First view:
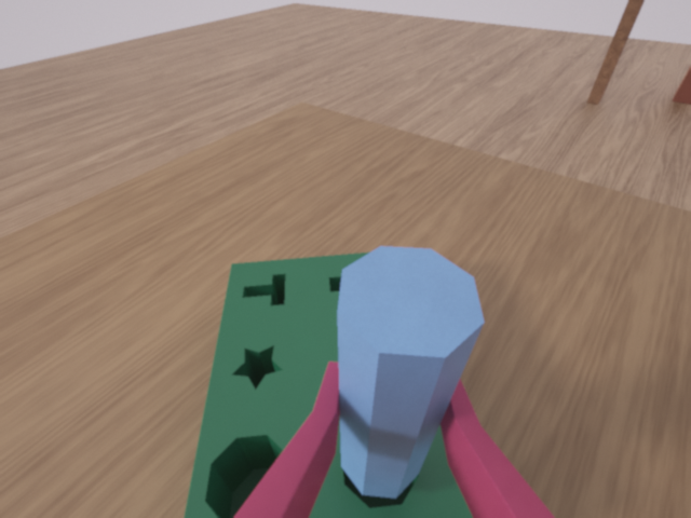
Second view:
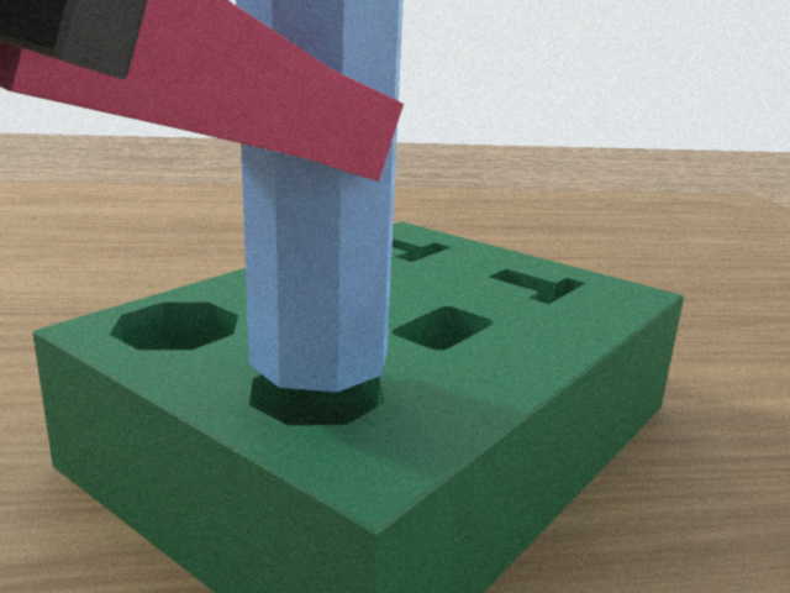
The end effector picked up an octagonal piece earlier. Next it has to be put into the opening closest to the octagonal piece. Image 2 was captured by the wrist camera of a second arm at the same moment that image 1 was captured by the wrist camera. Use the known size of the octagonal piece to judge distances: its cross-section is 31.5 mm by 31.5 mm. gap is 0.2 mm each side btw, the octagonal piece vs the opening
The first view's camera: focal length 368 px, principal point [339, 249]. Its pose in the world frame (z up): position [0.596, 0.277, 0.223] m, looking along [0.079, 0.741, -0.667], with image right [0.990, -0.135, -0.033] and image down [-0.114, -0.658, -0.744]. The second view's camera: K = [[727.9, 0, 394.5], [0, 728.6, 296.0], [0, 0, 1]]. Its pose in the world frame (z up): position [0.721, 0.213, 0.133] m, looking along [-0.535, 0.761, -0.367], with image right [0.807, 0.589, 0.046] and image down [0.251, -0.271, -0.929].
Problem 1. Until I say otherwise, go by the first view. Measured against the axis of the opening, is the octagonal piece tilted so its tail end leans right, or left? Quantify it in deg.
right, 1.4°

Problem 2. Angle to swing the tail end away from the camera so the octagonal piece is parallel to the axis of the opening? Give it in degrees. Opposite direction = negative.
1.0

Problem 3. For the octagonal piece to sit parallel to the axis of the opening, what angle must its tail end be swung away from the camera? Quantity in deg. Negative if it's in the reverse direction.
1.0

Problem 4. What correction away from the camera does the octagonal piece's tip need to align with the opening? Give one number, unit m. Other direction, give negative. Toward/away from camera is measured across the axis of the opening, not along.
-0.0010
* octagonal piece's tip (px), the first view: [379, 453]
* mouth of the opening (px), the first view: [379, 463]
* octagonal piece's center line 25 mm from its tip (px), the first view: [383, 429]
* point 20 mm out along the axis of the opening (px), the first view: [381, 445]
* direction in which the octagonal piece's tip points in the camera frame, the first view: [0.01, 0.73, 0.68]
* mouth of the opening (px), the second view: [316, 390]
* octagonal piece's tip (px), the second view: [320, 356]
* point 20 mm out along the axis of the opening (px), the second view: [317, 315]
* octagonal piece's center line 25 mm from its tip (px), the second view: [320, 259]
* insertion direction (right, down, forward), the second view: [-0.05, 0.93, 0.37]
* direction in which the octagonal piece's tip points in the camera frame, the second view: [-0.05, 0.92, 0.39]
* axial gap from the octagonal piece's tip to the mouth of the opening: 0.0089 m
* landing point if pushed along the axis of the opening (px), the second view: [319, 389]
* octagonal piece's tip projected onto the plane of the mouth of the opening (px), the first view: [378, 460]

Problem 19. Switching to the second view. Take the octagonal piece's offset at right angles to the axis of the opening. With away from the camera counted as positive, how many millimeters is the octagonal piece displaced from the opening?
0.7 mm
